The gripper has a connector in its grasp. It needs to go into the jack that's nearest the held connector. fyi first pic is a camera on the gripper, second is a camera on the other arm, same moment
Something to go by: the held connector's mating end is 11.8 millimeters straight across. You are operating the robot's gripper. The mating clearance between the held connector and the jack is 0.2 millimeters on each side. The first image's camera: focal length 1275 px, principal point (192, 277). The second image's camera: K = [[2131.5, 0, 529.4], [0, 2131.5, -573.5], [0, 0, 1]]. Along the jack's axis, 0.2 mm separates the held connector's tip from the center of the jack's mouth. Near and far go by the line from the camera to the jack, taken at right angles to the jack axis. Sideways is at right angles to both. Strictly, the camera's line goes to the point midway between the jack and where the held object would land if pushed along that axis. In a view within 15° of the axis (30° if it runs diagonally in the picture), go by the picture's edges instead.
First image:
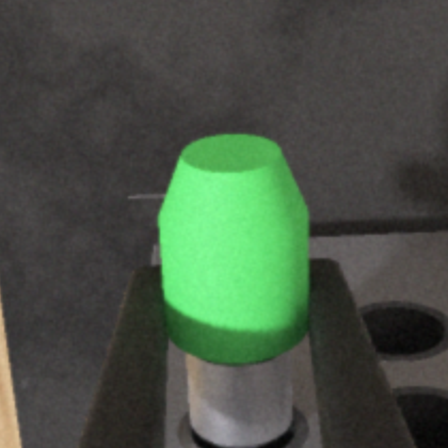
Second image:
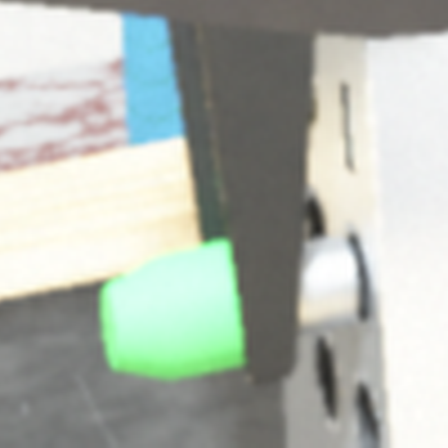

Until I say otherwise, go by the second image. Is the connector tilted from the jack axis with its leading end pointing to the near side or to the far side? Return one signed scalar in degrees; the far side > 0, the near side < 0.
0
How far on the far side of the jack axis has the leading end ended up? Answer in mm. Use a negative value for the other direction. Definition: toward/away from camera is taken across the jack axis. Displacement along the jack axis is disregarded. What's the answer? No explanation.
0
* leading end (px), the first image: (241, 428)
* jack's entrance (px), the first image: (242, 429)
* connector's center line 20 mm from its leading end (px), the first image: (235, 277)
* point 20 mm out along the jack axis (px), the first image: (236, 278)
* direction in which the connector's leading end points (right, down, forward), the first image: [0.05, 0.88, 0.47]
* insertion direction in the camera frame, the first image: [0.05, 0.88, 0.48]
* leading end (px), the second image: (356, 277)
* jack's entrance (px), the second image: (357, 277)
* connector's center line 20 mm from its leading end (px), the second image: (216, 305)
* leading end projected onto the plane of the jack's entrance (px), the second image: (358, 277)
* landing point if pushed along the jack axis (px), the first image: (241, 430)
